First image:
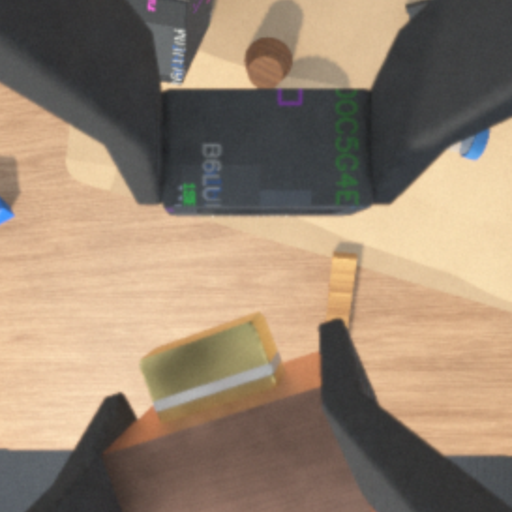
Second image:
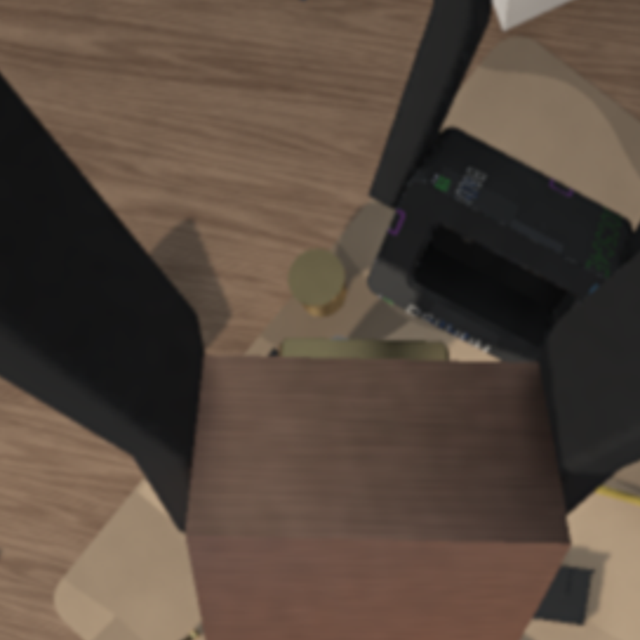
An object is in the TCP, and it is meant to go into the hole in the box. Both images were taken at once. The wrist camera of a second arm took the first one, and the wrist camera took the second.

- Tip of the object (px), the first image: (200, 335)
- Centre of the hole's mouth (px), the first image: (268, 211)
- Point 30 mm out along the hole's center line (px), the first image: (269, 363)
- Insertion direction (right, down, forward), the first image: [0.00, -1.00, 0.05]
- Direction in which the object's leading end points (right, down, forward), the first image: [-0.36, -0.93, 0.01]
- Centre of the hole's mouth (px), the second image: (490, 290)
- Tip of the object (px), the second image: (361, 364)
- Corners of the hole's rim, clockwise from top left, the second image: (435, 225), (577, 299), (541, 352), (408, 282)
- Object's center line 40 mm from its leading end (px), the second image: (367, 578)
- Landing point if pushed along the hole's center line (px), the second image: (405, 284)
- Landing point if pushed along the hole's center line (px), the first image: (200, 214)
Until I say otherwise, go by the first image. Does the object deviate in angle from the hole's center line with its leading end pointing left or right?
Left
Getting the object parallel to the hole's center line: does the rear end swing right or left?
Left
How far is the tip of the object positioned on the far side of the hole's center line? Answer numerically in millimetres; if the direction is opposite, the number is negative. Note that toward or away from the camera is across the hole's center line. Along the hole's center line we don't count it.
6.1
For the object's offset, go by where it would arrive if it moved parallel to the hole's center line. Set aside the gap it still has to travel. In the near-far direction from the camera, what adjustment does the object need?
Move it nearer the camera.
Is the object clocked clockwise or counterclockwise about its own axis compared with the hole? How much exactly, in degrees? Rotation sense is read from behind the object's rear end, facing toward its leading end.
Counterclockwise, 15 degrees
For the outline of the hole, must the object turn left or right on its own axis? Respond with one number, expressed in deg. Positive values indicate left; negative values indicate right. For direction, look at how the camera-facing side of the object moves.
-15
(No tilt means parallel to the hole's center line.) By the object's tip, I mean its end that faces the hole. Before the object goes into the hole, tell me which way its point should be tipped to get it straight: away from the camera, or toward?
Away
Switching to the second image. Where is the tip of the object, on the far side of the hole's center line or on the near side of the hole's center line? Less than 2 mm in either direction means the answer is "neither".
Far side
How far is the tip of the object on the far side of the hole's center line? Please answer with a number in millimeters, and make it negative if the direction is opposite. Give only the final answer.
6.0
